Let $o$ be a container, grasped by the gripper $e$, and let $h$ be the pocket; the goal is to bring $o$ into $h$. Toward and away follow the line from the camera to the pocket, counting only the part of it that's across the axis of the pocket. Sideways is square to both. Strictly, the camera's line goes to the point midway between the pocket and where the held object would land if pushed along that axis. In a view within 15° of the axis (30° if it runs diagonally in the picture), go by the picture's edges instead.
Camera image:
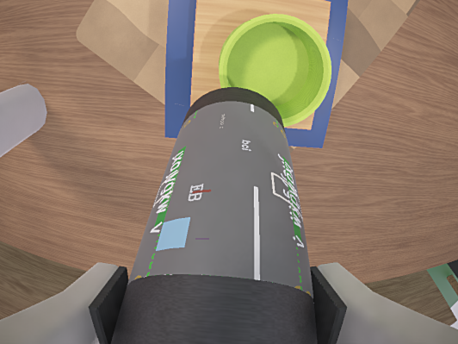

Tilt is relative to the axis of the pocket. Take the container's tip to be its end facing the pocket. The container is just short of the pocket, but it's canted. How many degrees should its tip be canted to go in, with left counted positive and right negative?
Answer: +10.3°
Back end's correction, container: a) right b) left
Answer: a
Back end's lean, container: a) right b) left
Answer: b
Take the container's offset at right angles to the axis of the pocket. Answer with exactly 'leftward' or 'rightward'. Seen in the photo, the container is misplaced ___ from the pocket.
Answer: leftward
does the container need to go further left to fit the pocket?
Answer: no
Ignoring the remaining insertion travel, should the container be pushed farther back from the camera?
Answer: No.
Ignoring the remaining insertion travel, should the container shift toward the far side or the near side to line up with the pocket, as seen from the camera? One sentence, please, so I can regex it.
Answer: It should shift toward the near side.
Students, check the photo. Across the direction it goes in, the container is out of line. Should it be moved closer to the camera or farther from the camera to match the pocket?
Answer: Closer
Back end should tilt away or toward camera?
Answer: toward
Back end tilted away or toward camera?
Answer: away
